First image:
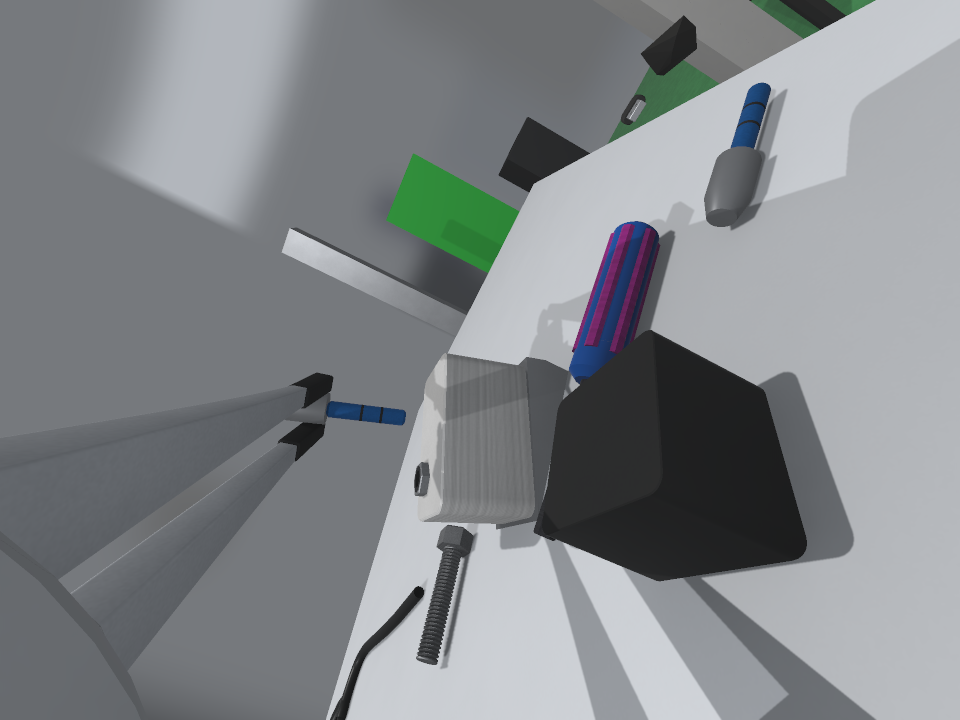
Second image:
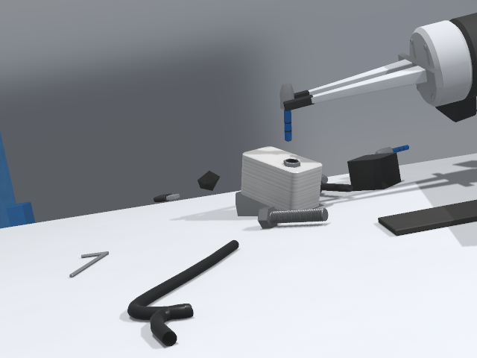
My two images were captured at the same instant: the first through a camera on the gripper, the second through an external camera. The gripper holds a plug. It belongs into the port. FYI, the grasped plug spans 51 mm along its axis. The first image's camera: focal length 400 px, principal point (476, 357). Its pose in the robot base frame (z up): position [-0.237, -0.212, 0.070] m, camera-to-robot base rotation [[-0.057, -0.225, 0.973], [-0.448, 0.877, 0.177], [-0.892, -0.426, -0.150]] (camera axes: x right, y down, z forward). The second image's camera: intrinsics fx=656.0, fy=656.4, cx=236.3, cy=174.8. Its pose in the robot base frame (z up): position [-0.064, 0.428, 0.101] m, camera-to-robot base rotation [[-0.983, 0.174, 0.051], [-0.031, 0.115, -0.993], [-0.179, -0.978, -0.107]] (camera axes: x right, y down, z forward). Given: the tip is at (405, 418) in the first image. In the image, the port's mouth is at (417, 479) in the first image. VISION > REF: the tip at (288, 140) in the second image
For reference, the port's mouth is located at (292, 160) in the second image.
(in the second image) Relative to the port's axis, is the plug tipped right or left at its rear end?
Left
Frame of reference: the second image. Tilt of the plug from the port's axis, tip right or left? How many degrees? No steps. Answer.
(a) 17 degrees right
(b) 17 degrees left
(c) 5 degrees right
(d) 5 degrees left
c
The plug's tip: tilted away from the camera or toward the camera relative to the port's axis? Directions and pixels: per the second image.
Away
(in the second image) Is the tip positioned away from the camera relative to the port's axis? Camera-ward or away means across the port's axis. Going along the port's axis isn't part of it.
Yes
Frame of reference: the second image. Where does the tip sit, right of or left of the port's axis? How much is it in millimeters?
Left, 4.4 mm
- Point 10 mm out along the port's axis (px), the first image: (393, 477)
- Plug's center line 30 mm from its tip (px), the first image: (327, 408)
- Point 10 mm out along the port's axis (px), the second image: (292, 149)
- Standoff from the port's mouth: 10.0 mm
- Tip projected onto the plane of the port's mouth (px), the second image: (287, 151)
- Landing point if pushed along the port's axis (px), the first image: (429, 420)
